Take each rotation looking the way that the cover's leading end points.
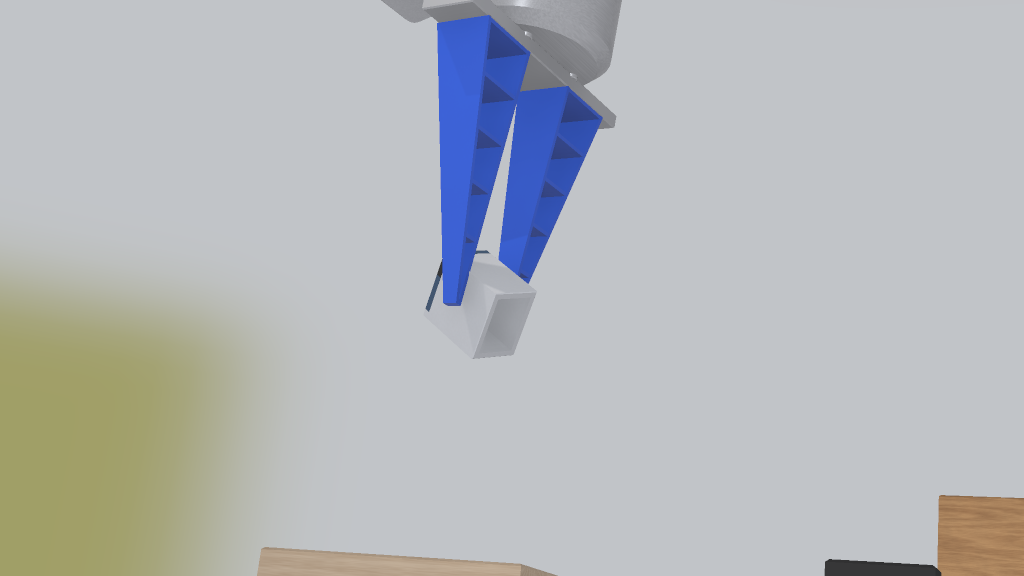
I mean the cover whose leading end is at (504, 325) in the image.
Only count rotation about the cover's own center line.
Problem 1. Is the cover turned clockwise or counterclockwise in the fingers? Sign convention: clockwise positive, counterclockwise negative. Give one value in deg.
25
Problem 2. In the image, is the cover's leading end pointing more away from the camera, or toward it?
Toward
